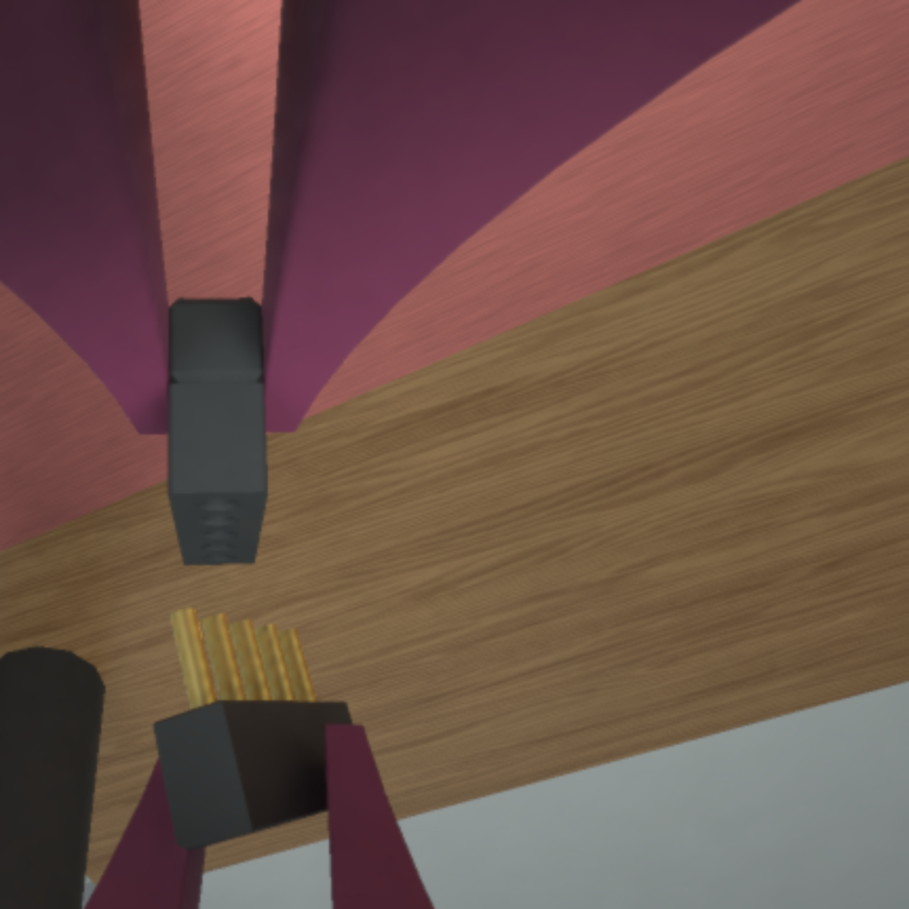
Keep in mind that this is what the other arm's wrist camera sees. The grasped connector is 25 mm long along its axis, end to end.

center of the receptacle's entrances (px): (218, 535)
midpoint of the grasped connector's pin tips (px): (240, 623)
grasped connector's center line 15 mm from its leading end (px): (269, 736)
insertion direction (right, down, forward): [-0.02, -0.94, 0.34]
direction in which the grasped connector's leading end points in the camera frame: [-0.25, -0.88, 0.42]
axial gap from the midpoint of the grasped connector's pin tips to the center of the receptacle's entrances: 10.2 mm

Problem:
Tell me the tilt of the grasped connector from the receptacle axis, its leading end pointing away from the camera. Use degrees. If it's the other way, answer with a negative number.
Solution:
6

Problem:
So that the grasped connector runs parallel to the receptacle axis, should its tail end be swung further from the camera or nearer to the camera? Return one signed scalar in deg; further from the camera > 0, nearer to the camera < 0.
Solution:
6

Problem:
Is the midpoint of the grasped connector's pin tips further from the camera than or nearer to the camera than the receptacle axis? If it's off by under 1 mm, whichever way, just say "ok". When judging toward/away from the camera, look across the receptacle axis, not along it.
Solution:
further

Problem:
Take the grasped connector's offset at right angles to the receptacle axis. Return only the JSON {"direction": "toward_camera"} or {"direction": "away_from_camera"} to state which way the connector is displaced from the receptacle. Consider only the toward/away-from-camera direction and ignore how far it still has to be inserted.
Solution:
{"direction": "away_from_camera"}

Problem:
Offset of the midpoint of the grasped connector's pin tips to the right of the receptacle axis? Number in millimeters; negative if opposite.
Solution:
2.6

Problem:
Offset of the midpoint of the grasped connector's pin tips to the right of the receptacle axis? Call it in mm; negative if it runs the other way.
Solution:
2.6

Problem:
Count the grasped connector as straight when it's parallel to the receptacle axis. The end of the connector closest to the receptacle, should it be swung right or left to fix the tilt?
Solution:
It should be swung right.

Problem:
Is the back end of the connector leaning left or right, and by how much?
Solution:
Right, 13°

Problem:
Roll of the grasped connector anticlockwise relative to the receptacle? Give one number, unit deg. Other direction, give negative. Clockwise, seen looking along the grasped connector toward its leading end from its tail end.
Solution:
27

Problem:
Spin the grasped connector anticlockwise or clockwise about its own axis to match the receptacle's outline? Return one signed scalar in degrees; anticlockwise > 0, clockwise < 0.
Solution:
-27

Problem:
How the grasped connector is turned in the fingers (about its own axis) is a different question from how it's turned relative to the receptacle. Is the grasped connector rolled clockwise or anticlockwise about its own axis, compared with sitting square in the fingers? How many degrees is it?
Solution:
22° anticlockwise
